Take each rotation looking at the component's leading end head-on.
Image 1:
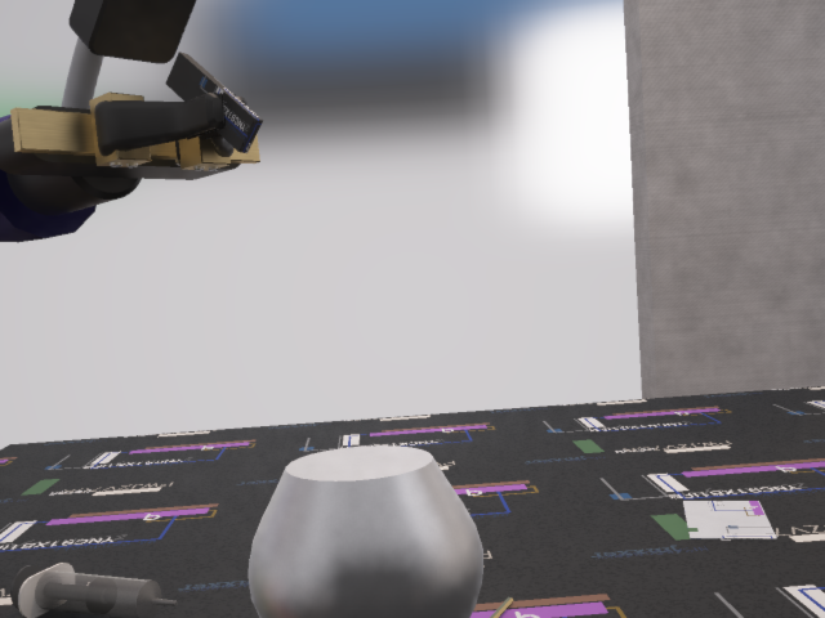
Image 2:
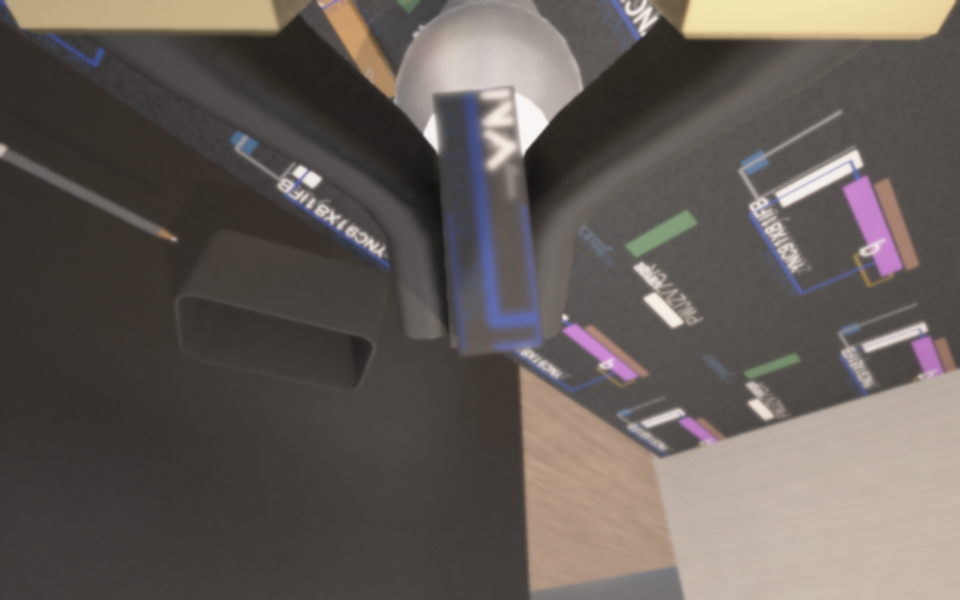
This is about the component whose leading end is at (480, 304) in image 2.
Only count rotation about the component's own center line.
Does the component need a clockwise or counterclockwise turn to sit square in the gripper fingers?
counterclockwise

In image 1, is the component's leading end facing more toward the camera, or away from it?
toward

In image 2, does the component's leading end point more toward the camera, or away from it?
away

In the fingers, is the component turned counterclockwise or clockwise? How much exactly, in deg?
6 degrees clockwise
